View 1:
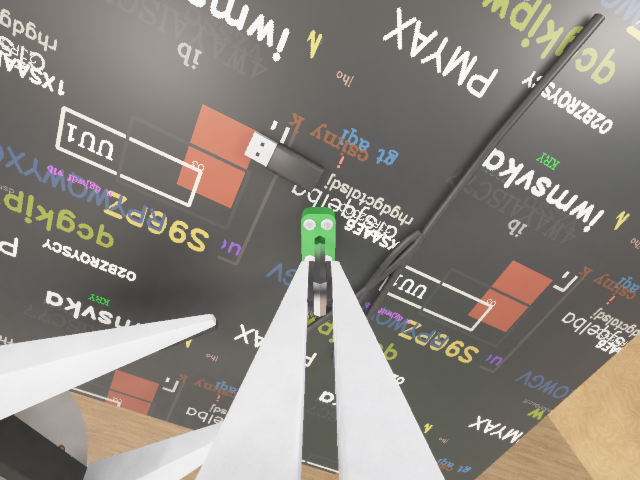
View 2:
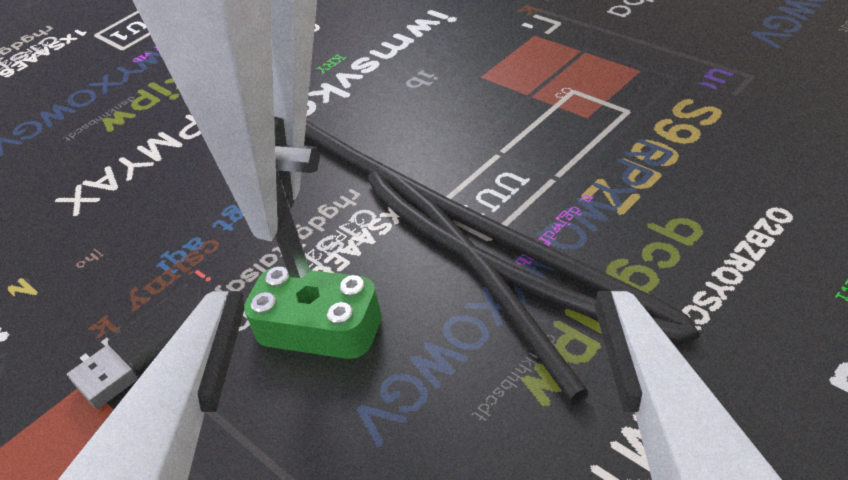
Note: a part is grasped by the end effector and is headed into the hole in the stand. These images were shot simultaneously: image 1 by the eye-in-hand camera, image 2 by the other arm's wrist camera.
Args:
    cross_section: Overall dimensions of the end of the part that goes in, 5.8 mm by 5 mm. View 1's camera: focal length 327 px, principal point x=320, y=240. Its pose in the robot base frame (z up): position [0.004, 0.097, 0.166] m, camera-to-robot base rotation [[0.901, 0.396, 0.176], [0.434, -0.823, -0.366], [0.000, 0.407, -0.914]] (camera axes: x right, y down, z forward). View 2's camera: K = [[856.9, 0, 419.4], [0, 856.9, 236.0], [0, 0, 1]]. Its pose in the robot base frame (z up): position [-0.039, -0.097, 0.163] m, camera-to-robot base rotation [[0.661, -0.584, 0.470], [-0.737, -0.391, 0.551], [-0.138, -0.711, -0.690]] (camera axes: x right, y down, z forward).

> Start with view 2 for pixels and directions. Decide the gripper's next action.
It's lined up and straight, so guide it straight in.

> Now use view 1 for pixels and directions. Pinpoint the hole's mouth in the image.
x=319, y=241

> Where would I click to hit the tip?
x=319, y=247

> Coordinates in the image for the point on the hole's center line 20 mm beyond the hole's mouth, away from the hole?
x=319, y=258

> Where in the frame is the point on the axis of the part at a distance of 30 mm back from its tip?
x=320, y=279

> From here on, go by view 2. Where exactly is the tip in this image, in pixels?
x=299, y=271

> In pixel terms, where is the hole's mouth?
x=307, y=294

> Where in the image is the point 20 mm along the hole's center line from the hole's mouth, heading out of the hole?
x=288, y=237

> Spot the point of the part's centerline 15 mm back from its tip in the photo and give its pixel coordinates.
x=283, y=225

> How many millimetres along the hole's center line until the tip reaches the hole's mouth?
9 mm

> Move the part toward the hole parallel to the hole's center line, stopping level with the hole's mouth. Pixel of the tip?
x=307, y=294

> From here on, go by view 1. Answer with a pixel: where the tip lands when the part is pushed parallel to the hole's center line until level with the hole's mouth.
x=319, y=240
